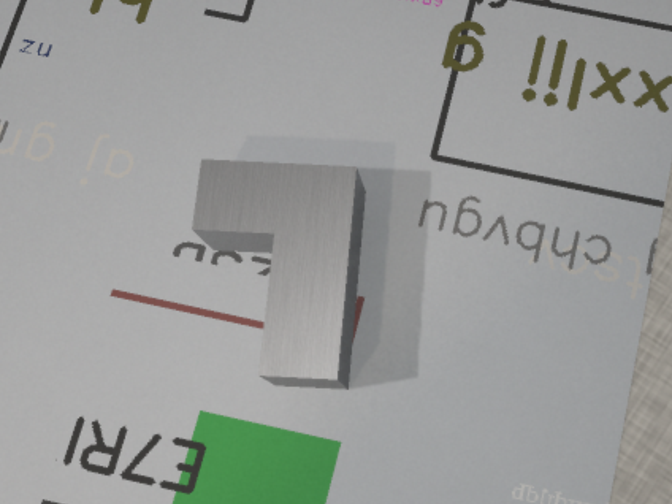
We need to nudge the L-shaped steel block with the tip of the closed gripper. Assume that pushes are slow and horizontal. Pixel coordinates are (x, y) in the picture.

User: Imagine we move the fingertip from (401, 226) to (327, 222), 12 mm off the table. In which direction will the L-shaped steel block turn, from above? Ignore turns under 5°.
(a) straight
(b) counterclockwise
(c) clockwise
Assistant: b
